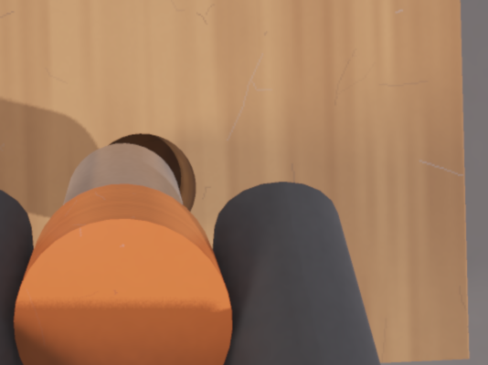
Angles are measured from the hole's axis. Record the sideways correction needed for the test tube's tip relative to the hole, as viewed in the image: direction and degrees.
Left, 2°

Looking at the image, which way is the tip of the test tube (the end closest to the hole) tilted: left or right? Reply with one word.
right

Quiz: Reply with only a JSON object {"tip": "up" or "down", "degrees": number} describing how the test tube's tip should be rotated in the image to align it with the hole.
{"tip": "down", "degrees": 8}

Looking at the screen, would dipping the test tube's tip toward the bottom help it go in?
Yes

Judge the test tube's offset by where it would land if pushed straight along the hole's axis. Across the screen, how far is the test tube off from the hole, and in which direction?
3.0 mm to the left

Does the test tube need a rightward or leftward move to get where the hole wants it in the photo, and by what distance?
Rightward, 3.0 mm

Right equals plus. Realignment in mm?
3.0 mm
